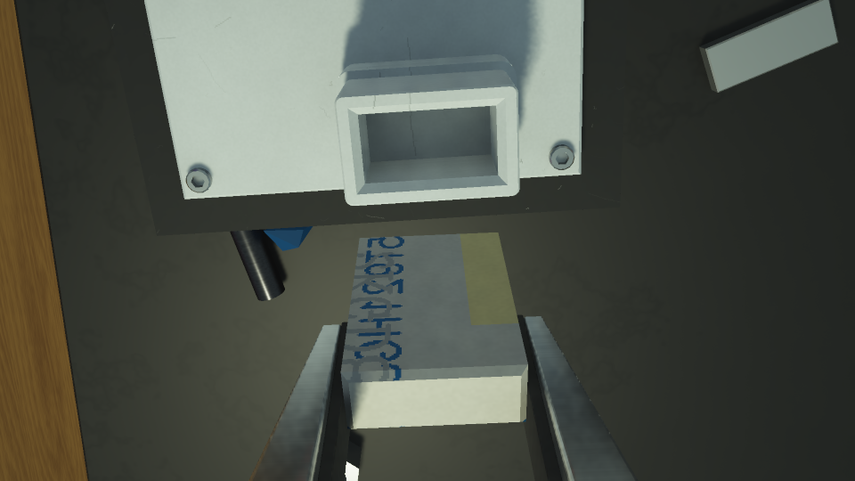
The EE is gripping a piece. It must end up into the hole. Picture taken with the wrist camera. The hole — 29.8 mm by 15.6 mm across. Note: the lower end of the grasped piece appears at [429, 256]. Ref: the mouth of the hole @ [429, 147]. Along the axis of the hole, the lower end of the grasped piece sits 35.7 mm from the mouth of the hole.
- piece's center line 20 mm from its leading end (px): [432, 322]
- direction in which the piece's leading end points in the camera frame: [-0.02, -0.47, 0.88]
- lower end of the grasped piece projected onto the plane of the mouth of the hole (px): [428, 192]
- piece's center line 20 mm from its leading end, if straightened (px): [430, 309]
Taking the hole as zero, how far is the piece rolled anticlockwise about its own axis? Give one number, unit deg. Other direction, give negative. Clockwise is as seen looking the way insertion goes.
-1
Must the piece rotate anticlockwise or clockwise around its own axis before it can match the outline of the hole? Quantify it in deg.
1° anticlockwise
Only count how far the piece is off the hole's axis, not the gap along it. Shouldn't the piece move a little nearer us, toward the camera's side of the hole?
Yes
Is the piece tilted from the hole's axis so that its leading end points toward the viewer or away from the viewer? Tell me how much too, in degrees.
6° toward
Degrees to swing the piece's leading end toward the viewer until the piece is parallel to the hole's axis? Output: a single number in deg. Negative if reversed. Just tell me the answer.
-6
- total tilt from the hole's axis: 6°
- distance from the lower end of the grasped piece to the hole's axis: 10 mm
